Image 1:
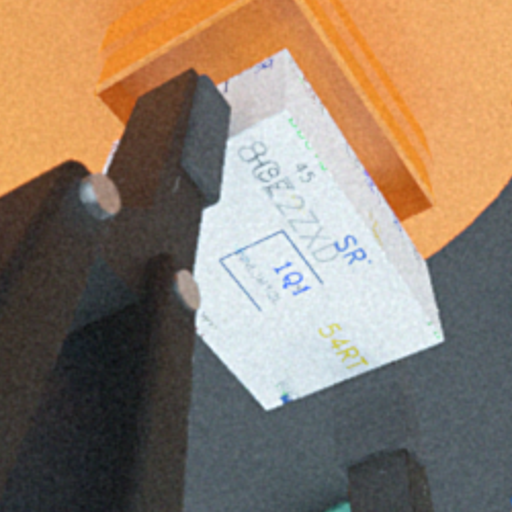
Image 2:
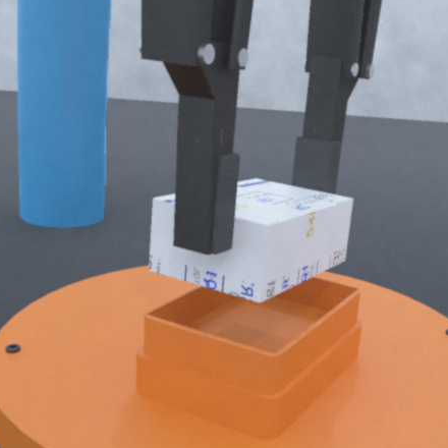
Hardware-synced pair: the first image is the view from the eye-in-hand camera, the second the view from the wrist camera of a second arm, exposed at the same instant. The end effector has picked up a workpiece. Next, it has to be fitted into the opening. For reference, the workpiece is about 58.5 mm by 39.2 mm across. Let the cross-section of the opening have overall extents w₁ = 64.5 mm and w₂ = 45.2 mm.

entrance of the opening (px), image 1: [273, 153]
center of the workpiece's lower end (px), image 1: [276, 204]
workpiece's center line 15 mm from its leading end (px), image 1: [275, 252]
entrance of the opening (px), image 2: [261, 300]
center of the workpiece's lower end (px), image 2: [254, 265]
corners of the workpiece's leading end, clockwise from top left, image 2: [148, 271], [250, 237], [345, 261], [260, 303]
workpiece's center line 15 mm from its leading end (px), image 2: [258, 221]
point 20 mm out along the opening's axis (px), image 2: [265, 243]
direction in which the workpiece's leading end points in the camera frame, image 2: [-0.12, 0.96, 0.26]
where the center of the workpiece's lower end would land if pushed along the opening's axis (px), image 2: [251, 302]
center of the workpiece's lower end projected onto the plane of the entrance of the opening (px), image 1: [275, 167]

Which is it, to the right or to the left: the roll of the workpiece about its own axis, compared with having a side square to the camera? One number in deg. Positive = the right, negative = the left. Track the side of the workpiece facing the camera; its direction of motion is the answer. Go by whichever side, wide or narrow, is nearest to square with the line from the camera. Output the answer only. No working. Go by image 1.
-32

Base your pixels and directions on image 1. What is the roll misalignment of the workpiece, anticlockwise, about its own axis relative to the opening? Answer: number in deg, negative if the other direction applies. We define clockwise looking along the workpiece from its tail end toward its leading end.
-1

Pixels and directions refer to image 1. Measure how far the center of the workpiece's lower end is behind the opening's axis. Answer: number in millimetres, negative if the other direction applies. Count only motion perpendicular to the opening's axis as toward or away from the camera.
3.8

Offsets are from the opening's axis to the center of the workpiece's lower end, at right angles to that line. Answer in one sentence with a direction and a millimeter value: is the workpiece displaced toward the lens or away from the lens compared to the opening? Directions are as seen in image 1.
It is displaced 3.8 mm away from the lens.

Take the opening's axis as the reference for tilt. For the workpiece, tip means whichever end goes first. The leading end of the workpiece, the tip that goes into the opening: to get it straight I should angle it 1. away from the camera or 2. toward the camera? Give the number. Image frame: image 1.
2

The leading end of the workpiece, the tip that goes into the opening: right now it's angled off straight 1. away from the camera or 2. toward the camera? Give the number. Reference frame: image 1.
1

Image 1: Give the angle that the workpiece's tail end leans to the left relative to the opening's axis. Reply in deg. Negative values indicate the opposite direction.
1
